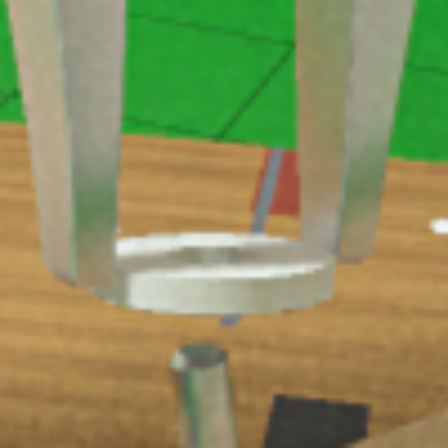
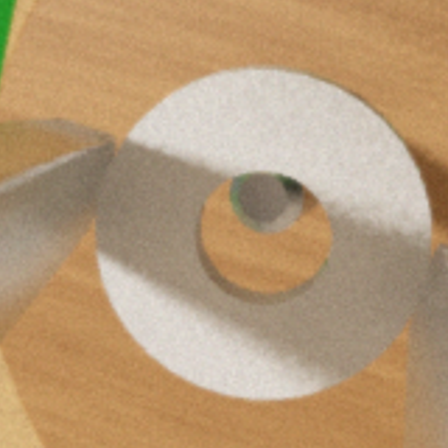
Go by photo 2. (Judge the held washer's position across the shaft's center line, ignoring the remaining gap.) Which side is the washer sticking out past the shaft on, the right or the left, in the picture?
right
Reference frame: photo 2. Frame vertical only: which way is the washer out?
Toward the bottom
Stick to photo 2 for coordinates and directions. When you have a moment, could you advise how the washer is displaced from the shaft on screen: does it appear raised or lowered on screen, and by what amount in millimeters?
Lowered, 2 mm
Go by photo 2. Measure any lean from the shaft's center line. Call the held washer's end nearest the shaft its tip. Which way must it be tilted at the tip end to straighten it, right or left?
right
